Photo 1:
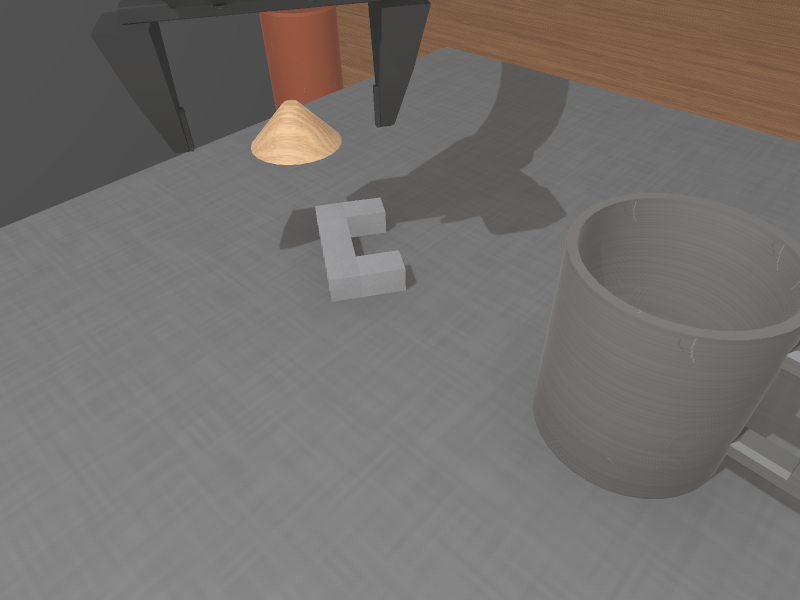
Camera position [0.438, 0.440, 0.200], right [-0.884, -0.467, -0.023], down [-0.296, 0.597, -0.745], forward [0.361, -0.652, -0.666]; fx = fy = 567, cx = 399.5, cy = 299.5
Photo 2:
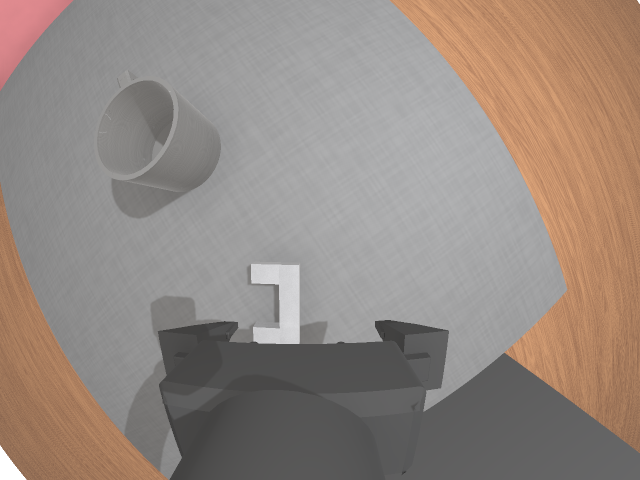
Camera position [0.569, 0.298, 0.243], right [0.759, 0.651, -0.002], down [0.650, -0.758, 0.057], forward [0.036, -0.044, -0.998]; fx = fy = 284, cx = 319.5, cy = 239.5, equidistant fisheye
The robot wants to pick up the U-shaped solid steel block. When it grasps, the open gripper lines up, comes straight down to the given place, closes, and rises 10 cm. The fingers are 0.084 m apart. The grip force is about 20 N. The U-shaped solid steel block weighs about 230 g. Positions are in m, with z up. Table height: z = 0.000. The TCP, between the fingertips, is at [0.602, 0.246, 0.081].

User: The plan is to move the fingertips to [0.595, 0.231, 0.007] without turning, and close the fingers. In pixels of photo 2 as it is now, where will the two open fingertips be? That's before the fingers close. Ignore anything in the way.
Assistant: [244, 302] and [340, 302]

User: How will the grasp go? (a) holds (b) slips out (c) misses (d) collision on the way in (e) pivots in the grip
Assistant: a
